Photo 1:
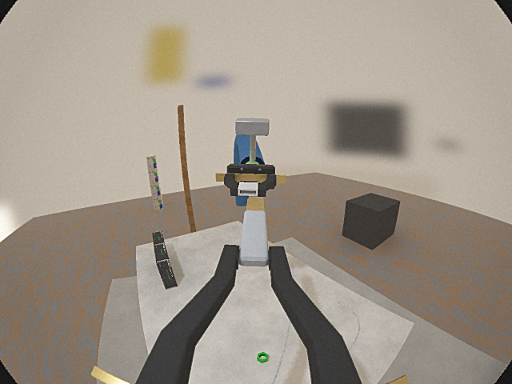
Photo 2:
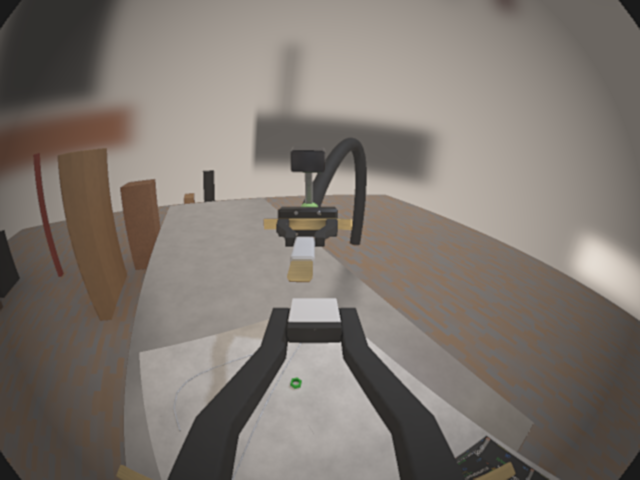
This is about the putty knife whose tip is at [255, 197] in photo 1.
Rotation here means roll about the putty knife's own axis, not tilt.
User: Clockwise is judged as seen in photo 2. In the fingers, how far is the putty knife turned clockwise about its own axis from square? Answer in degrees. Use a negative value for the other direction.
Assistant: 0
